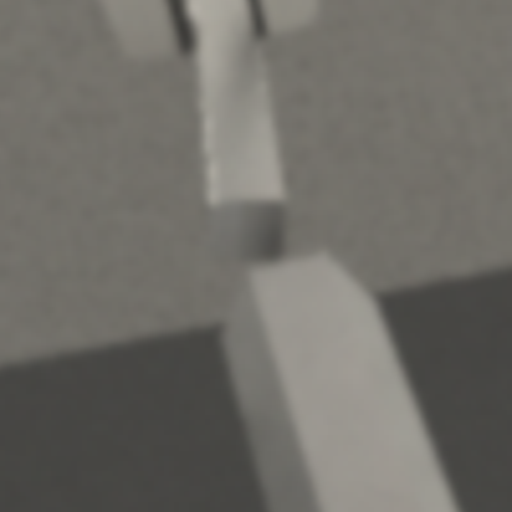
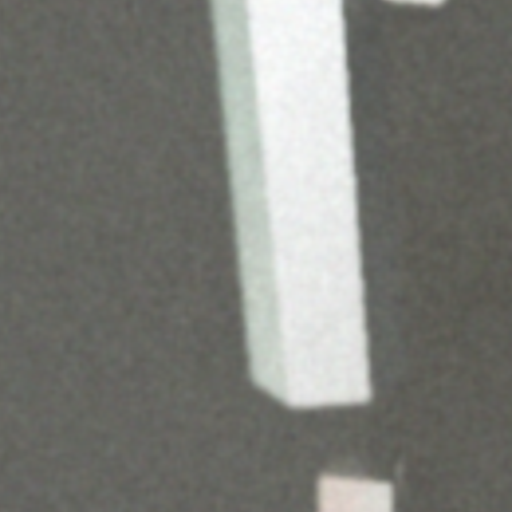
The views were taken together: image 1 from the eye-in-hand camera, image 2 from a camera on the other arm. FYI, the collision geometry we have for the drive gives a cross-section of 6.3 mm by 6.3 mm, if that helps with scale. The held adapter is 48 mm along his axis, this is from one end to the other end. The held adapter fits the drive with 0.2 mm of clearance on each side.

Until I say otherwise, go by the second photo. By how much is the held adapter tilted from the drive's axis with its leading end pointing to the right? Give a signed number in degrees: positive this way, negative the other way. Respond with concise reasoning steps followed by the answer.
Leading end at x=330, y=377
30 mm back along its center line: x=301, y=46
If it were straight, that would be at x=335, y=43
The difference has a component of 33.6 px to the left
At about 12.06 px/mm, that's 33.6 / 12.06 = 2.8 mm
Its tail end leans asin(2.8 / 30) = 5° that way, so its leading end points to the right
Final answer: +5
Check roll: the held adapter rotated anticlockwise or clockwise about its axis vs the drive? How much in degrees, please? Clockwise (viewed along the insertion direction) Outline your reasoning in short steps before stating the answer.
Across its leading end, its midline runs from x=274, y=368 to x=387, y=387
Matched to the drive, that would run from x=265, y=377 to x=395, y=378
So it's rolled about 19° clockwise
Final answer: clockwise, 19 degrees
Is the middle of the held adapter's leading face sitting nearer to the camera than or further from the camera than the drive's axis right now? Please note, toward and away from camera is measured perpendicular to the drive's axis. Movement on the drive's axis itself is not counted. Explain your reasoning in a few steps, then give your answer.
The second photo: leading end at x=330, y=377, drive at x=361, y=466
The first photo: leading end at x=297, y=316, drive at x=248, y=231
Let g be the gap along the axis, d the offset away from the second photo's camera, and s the offset to the right in the second photo
s ≈ -3.0 mm
In the second photo it looks 7.9 mm out along the axis: 0.9 g + 0.43 d = 7.9
In the first photo it looks 8.1 mm out along the axis: 0.54 g + 0.84 d + 0.05 s = 8.1
Solving: g = 5.9 mm, d = 6.0 mm
Final answer: further
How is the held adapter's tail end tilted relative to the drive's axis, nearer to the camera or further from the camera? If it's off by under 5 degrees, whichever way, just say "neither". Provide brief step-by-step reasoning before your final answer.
If it were straight, the held adapter would be seen about 67° from end-on
It's seen about 66° from end-on
Its tail end leans 67 - 66 = 1° nearer to the camera, so its leading end points further from the camera
Final answer: neither
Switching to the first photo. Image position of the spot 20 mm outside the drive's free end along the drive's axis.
x=265, y=361
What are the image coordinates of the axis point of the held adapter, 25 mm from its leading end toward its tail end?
x=353, y=485
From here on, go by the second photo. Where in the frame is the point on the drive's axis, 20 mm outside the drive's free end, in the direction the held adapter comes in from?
x=367, y=251
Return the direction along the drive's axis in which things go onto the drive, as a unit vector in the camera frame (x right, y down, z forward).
[0.00, 0.90, 0.44]
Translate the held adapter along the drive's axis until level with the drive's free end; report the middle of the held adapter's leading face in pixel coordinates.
x=329, y=437
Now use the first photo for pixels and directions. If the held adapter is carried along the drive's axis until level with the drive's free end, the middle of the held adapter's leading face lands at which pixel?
x=291, y=279
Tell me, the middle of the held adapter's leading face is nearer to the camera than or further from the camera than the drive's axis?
further
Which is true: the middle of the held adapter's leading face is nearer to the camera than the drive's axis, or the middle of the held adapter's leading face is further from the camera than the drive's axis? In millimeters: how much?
further, 5.8 mm
